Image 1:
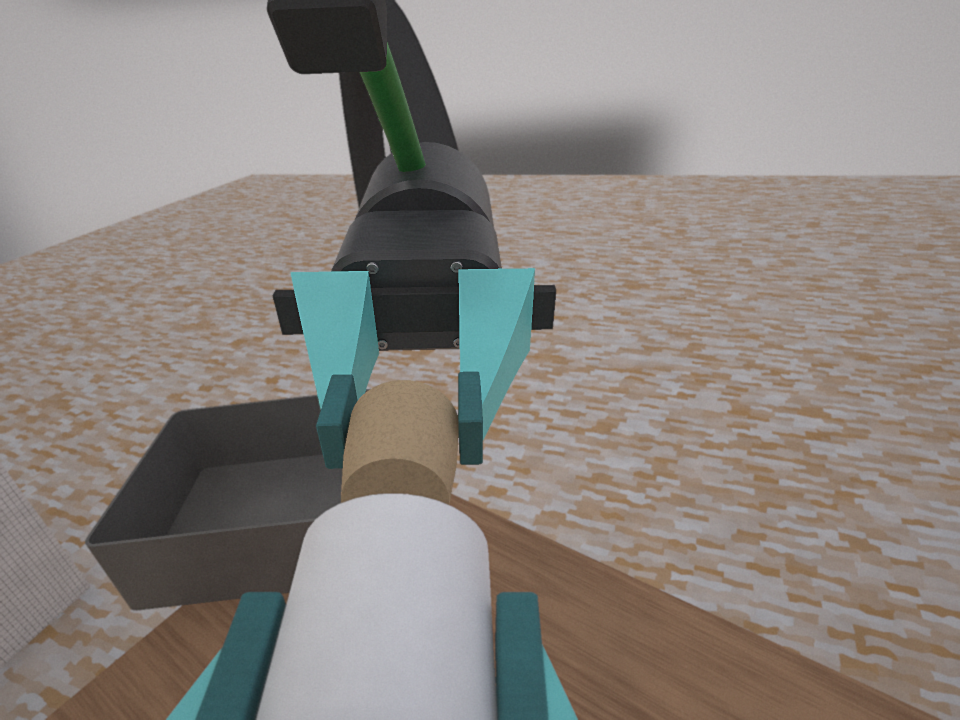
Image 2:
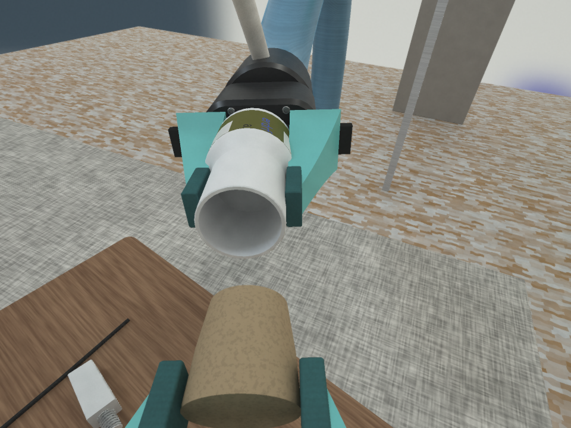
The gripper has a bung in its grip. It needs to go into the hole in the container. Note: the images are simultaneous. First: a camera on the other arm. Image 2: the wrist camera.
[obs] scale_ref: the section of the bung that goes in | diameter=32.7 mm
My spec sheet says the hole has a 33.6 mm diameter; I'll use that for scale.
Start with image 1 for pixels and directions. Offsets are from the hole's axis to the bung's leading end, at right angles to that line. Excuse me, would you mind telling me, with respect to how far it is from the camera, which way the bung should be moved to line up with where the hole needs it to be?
Nearer the camera
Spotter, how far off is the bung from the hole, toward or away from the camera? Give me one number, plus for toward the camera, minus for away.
-18 mm
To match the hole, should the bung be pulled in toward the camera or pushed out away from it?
Pulled in
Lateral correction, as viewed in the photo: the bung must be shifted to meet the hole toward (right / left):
Right
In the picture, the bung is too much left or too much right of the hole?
Too much left
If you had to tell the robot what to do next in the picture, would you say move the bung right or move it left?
I'd say move it right.
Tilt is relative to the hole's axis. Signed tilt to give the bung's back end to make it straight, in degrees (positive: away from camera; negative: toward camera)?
-9°
